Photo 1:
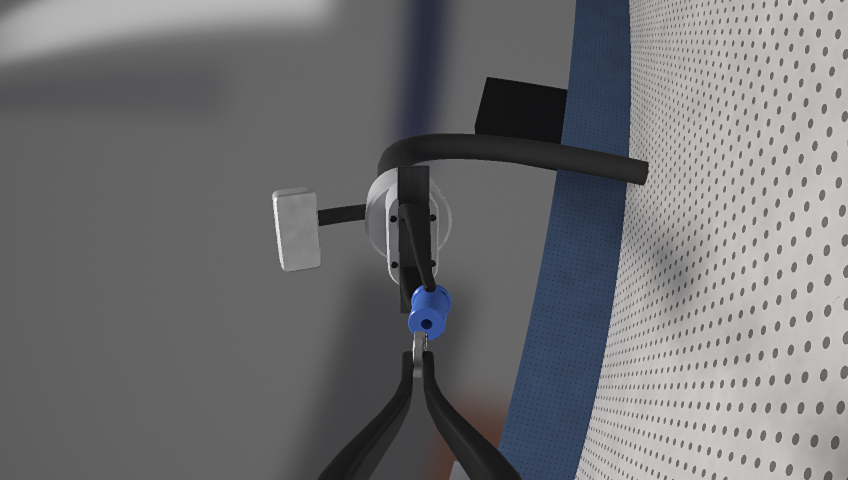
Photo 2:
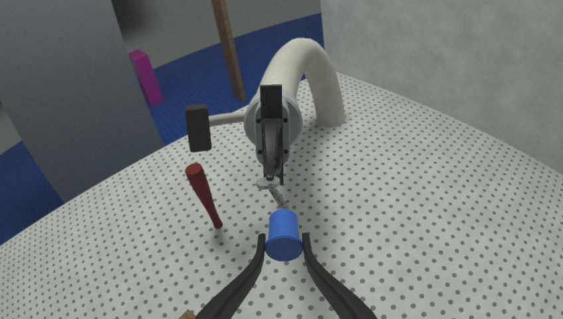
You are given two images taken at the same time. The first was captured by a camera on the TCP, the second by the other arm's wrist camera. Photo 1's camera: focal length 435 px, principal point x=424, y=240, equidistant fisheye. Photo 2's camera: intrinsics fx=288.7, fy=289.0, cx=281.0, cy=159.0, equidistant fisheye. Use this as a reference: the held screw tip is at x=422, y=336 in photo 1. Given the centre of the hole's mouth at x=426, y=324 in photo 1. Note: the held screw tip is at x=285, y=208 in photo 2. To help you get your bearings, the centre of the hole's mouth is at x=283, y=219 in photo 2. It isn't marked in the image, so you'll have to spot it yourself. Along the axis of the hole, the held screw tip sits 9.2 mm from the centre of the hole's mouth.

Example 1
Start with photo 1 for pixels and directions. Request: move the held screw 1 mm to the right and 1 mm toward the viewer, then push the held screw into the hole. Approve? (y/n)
No. Tilt the held screw's back end 20.5° away from the viewer, pivoting on its tip. Then make that move, and guide it straight in.
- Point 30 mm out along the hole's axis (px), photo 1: x=418, y=361
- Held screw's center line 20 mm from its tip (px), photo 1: x=420, y=346
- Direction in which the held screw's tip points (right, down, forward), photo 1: [0.04, 0.04, 1.00]
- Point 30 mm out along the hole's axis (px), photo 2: x=283, y=189
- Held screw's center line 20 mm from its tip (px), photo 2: x=274, y=192
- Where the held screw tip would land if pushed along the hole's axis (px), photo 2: x=285, y=218
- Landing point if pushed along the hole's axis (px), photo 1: x=424, y=326
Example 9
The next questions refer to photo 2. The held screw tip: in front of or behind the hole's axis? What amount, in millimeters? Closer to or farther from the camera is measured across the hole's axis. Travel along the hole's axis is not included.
1 mm in front
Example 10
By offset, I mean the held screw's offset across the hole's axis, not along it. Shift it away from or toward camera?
Away
